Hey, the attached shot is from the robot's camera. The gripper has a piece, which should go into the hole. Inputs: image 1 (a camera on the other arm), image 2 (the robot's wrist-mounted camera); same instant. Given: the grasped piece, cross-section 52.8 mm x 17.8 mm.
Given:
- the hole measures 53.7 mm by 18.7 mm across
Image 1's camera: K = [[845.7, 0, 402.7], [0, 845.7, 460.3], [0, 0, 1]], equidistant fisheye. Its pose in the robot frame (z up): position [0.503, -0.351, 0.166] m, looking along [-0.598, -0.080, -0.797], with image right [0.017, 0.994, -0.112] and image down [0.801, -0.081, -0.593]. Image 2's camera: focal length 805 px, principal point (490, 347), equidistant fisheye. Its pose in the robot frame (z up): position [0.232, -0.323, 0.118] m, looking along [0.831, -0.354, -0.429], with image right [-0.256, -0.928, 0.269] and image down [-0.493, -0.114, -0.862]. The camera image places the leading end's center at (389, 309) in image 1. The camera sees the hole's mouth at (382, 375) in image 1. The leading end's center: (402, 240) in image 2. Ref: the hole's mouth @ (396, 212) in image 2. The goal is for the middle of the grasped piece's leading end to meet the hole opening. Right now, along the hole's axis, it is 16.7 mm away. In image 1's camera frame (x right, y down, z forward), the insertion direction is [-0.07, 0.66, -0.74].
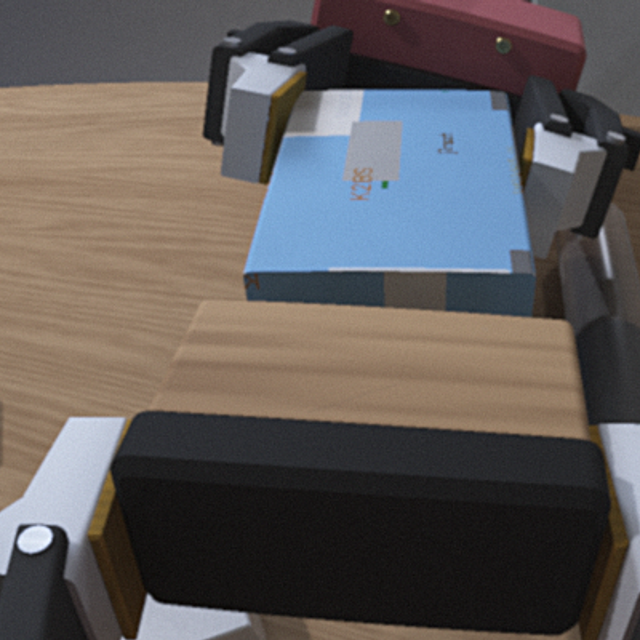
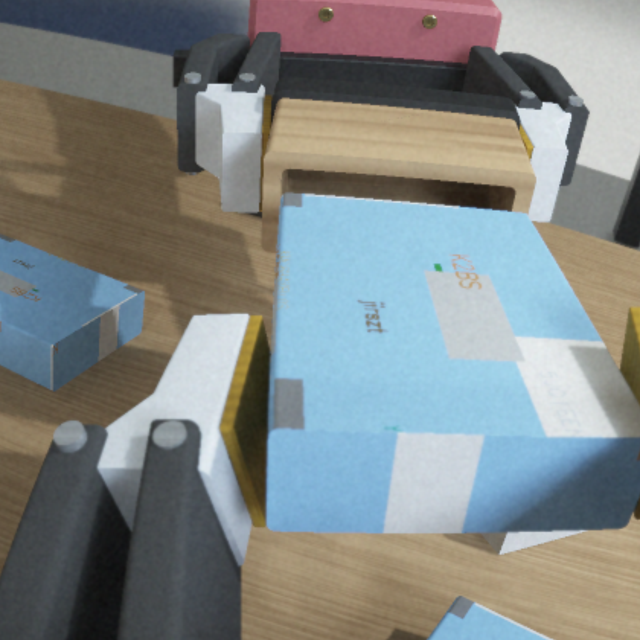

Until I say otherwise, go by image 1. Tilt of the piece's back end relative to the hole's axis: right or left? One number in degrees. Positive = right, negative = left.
-4
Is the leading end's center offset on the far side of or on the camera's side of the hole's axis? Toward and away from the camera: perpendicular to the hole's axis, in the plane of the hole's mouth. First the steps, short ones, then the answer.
Image 1: leading end at (389, 309), hole at (382, 375)
Image 2: leading end at (402, 240), hole at (396, 212)
Let g be the gap along the axis, d the offset away from image 1's camera, and s the offset to the right in image 1
s ≈ -0.7 mm
In image 1 it looks 12.3 mm out along the axis: 0.59 g - 0.81 d = 12.3
In image 2 it looks 6.2 mm out along the axis: 0.52 g + 0.85 d - 0.05 s = 6.2
Solving: g = 16.7 mm, d = -3.0 mm
Final answer: Camera's side
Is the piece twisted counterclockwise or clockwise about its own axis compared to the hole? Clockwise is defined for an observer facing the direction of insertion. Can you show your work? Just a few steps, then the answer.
Across its leading end, its midline runs from (248, 309) to (532, 311)
Matched to the hole, that would run from (247, 306) to (531, 315)
So it's rolled about 2° clockwise
Final answer: Clockwise
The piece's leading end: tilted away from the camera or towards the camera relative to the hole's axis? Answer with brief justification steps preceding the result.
Leading end at (389, 309)
50 mm back along its center line: (398, 171)
If it were straight, that would be at (407, 199)
The difference has a component of 26.5 px towards the camera
At about 3.9 px/mm, that's 26.5 / 3.9 = 6.8 mm
Its back end leans asin(6.8 / 50) = 8° that way, so its leading end points away from the camera
Final answer: Away
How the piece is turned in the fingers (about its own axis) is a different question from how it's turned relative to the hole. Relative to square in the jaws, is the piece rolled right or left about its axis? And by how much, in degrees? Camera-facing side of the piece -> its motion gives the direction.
11° left
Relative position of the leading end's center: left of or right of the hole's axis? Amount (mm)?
0.7 mm left
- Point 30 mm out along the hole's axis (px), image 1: (396, 287)
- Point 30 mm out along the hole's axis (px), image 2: (402, 289)
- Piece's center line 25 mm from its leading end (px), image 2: (417, 298)
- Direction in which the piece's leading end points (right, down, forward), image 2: [-0.20, -0.54, 0.82]
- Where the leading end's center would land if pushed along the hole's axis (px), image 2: (399, 200)
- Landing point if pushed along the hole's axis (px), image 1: (380, 360)
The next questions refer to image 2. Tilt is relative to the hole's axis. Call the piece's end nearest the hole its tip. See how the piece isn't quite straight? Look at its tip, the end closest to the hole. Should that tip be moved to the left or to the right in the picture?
Right
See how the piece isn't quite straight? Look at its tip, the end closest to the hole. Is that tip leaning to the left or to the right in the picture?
Left
